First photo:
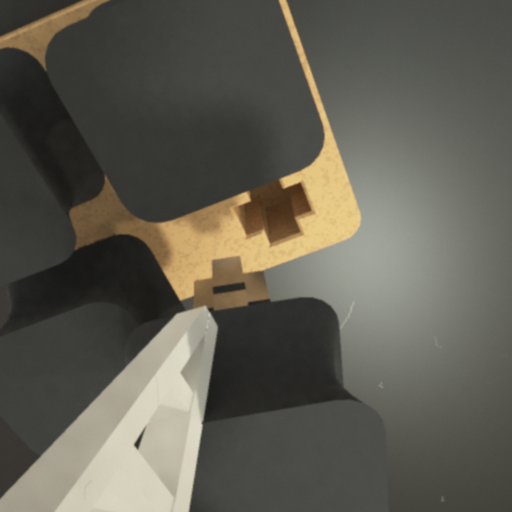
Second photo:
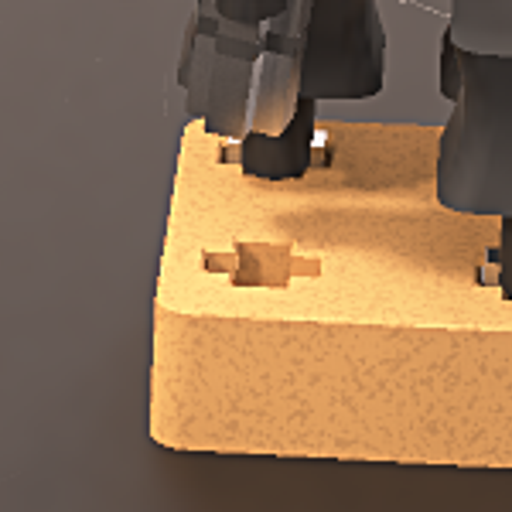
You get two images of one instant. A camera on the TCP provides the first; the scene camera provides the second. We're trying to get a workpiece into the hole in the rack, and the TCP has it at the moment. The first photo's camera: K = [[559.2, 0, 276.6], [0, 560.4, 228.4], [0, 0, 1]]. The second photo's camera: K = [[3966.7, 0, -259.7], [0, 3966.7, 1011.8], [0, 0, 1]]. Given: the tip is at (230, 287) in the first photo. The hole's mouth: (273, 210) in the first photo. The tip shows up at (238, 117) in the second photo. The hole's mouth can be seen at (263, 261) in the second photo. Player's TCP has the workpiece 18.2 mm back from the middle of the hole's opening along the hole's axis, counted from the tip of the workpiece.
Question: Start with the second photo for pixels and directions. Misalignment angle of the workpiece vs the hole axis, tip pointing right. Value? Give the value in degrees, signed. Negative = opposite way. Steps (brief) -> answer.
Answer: Tip at (238, 117)
10 mm back along its center line: (247, 59)
If it were straight, that would be at (242, 57)
The difference has a component of 5.4 px right
At about 6.36 px/mm, that's 5.4 / 6.36 = 0.8 mm
Its tail end leans asin(0.8 / 10) = 5° that way, so its tip points left
Answer: -5

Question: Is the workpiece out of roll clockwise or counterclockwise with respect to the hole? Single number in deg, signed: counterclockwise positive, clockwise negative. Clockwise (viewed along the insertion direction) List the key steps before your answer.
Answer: Across its tip, its midline runs from (193, 105) to (283, 129)
Matched to the hole, that would run from (191, 111) to (286, 123)
So it's rolled about 16° clockwise
Answer: -16

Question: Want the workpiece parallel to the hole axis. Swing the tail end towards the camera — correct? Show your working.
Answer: If it were straight, the workpiece would be seen about 68° from end-on
It's seen about 63° from end-on
Its tail end leans 68 - 63 = 5° towards the camera, so its tip points away from the camera
Answer: No

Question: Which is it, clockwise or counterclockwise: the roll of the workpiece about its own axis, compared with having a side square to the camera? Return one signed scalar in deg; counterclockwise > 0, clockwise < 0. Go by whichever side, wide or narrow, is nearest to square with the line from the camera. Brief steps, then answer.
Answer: Across its tip, its midline runs from (193, 105) to (283, 129)
Square to the camera, that would run from (191, 111) to (286, 123)
So it's rolled about 15° clockwise
Answer: -15

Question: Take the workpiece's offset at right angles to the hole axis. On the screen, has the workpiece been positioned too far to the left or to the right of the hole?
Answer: It has been positioned too far to the left.

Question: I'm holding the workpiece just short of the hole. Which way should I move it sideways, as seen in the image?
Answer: Right.

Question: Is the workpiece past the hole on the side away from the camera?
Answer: Yes

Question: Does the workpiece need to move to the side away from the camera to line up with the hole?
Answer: No

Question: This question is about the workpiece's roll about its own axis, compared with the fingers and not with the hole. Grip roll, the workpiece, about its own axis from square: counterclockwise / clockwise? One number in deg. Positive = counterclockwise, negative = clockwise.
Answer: -16
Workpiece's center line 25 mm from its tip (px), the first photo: (237, 348)
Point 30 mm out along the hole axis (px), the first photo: (283, 275)
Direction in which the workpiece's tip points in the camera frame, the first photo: [-0.13, -0.37, 0.92]
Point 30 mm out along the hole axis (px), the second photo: (274, 81)
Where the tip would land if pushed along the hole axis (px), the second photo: (232, 224)
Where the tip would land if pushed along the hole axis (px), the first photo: (230, 247)

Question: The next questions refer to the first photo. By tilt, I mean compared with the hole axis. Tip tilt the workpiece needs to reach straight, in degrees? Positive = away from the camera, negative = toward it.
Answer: -6°
